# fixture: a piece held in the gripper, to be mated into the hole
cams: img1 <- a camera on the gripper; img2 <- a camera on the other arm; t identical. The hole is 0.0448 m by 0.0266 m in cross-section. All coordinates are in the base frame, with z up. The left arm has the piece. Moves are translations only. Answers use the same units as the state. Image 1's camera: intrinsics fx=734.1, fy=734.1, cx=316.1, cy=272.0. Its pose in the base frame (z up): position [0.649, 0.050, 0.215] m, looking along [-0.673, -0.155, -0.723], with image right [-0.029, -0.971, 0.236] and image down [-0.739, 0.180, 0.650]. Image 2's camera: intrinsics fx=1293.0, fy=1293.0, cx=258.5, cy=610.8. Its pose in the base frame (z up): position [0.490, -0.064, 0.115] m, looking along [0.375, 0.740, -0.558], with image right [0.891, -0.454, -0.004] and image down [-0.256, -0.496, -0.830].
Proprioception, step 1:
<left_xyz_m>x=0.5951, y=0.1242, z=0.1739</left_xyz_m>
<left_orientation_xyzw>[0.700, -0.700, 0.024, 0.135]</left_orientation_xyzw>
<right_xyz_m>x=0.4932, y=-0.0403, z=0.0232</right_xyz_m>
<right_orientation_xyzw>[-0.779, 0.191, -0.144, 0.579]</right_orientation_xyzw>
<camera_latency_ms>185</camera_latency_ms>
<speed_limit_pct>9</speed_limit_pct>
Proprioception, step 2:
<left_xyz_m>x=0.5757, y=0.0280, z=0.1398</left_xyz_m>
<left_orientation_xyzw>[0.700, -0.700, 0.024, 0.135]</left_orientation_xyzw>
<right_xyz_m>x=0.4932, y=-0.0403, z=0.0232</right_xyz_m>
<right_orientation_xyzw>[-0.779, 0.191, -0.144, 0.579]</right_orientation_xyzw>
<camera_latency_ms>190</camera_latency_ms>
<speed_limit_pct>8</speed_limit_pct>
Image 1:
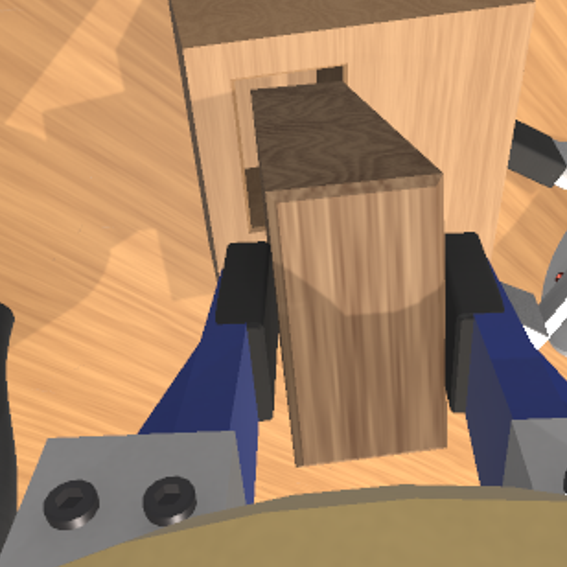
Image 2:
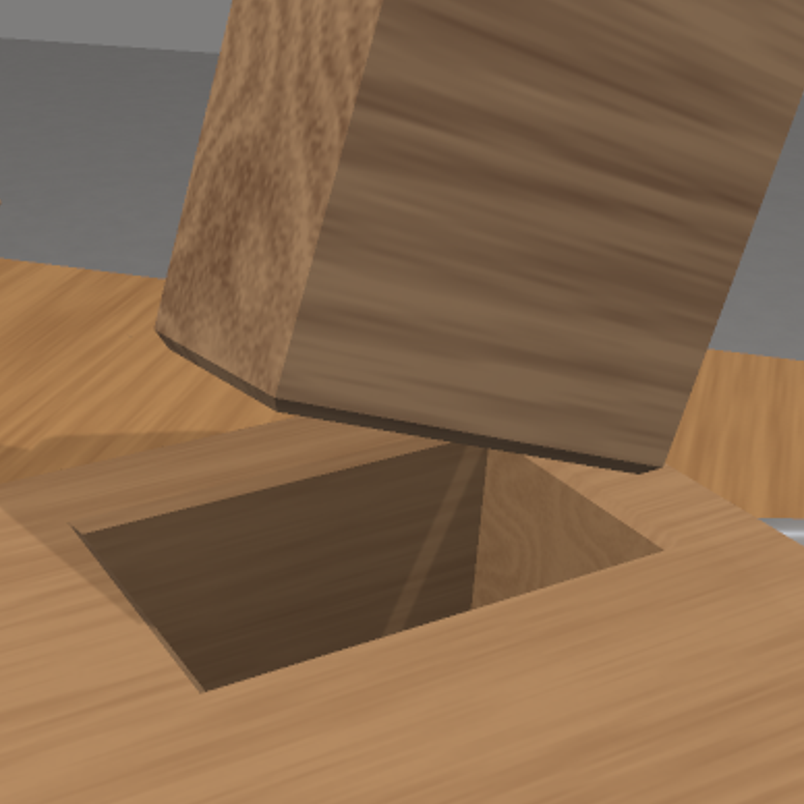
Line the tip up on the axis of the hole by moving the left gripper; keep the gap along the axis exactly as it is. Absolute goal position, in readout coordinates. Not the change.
x=0.5725, y=0.0279, z=0.1398
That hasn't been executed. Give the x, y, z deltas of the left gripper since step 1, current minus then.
x=-0.0194, y=-0.0962, z=-0.0341
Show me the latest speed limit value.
8%
